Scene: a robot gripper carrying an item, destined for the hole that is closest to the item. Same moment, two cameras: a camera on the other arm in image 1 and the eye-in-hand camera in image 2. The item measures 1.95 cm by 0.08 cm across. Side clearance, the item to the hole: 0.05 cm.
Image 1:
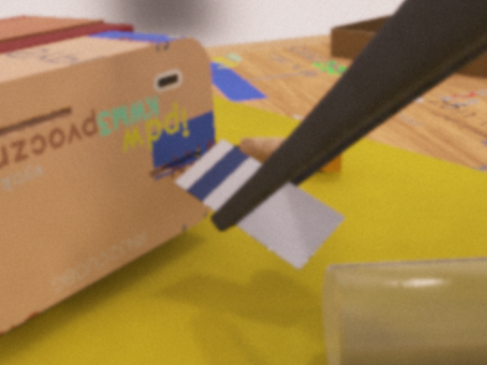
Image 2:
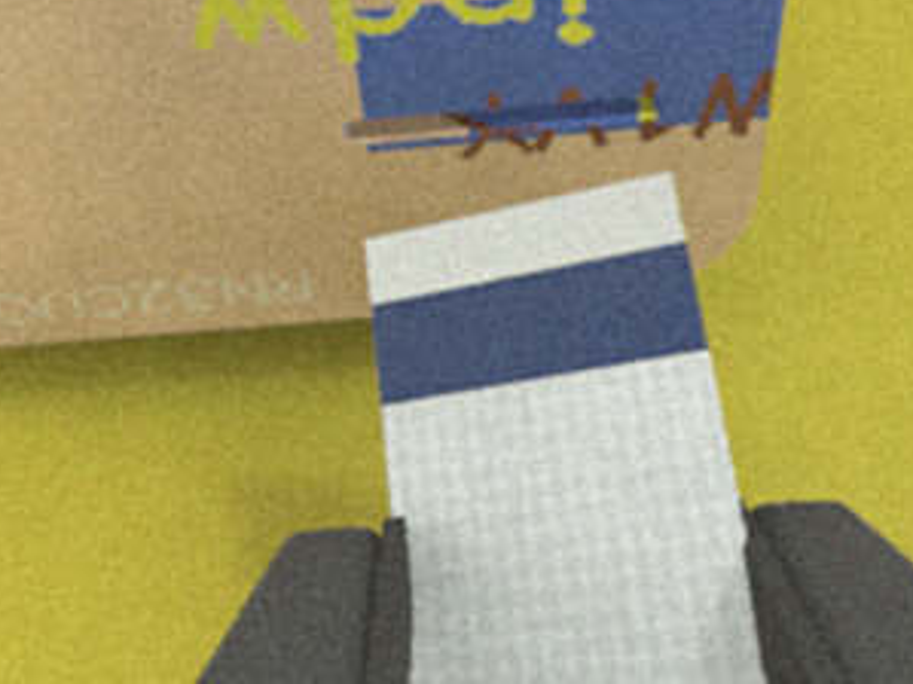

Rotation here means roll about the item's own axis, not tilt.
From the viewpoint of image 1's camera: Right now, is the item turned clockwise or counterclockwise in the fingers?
counterclockwise
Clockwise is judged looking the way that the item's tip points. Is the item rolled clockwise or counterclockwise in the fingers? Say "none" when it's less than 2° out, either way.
counterclockwise
